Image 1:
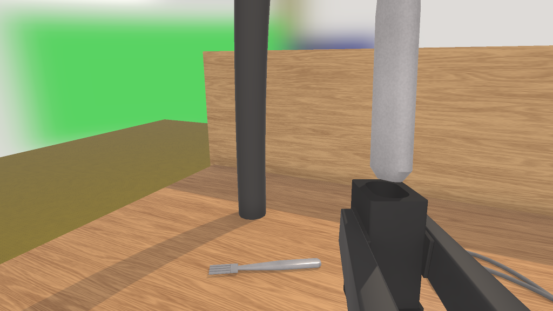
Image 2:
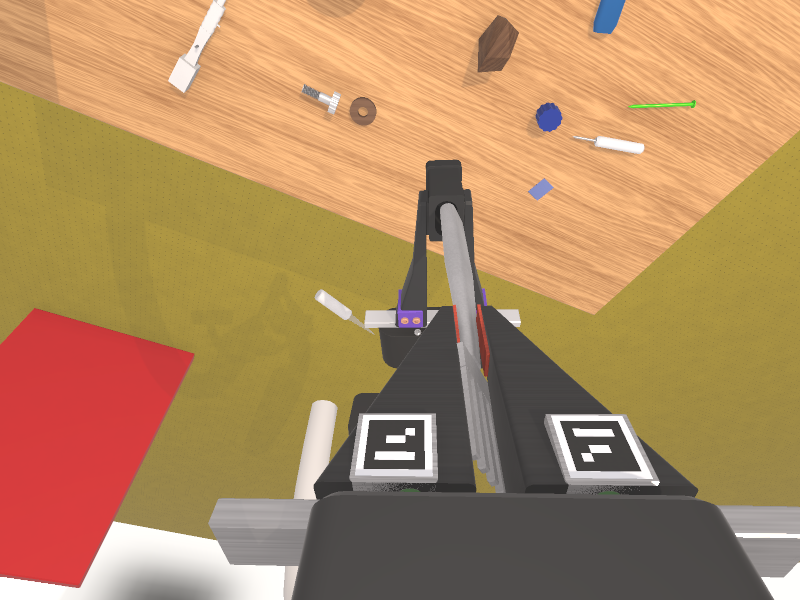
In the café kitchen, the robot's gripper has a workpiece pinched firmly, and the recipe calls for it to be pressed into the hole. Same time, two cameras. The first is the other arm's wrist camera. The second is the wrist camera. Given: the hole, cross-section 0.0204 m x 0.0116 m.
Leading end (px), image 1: (389,179)
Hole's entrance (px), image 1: (386,189)
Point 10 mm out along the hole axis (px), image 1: (387,160)
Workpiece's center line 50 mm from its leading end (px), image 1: (396,31)
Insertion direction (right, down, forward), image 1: [0.00, 0.98, 0.18]
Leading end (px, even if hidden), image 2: (451,214)
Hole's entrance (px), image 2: (446,219)
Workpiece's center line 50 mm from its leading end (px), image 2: (457,262)
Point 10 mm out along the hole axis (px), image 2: (447,228)
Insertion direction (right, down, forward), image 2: [0.04, -0.62, 0.79]
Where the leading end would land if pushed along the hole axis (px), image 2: (450,212)
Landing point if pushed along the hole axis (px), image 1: (389,186)
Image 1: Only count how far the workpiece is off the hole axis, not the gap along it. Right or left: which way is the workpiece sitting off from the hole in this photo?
right
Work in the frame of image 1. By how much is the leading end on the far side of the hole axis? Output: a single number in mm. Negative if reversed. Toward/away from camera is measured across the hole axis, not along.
+4.3
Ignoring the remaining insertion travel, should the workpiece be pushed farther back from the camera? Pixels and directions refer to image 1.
No.
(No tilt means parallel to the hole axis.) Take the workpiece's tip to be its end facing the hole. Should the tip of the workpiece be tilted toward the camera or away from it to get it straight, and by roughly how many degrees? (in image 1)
Away from the camera, 3.9°
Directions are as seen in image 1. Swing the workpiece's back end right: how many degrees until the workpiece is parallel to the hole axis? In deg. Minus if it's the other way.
+1.1
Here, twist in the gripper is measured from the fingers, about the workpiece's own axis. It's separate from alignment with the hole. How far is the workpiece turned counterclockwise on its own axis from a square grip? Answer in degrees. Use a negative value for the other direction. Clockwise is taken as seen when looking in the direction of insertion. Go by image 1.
+26.7
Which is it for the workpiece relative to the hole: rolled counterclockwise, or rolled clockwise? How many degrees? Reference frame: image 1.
Counterclockwise, 26.7°
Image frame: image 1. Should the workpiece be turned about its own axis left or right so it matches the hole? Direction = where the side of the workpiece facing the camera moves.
Left
